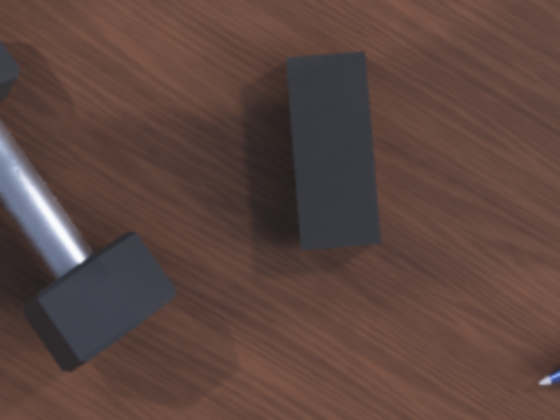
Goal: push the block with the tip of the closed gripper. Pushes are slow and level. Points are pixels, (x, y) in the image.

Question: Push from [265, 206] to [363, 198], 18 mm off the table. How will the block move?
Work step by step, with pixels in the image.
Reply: In the image, it goes mostly right.
The center of mass is at [332, 150].
The push's line passes below the center of mass.
Pushing right, below the center of mass, turns it counterclockwise.
Answer: It slides, and turns counterclockwise by about 45° (seen from above).
